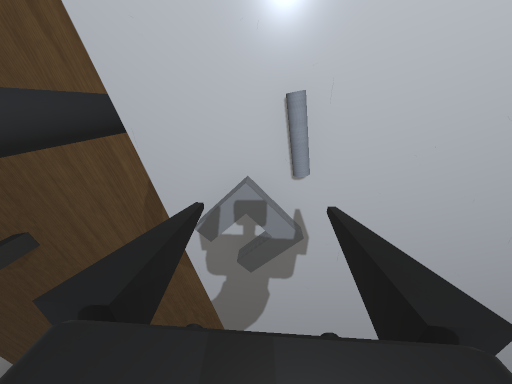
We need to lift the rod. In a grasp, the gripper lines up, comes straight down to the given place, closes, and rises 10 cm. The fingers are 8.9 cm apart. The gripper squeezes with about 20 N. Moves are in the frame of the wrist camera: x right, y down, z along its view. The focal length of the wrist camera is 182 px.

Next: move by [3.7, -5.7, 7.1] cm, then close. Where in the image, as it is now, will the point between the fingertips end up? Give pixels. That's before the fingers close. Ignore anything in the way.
[294, 150]

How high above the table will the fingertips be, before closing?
0.6 cm

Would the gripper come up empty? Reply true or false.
false

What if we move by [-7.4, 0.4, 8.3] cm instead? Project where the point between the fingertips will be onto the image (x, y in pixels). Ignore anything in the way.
[198, 204]

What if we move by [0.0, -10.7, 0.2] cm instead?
[264, 61]

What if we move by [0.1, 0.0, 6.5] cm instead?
[262, 202]

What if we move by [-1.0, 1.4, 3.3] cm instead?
[251, 219]

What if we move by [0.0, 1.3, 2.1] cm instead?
[263, 220]

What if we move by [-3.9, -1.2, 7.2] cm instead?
[227, 191]

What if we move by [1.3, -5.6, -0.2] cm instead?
[282, 128]

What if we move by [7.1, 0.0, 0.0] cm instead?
[362, 207]
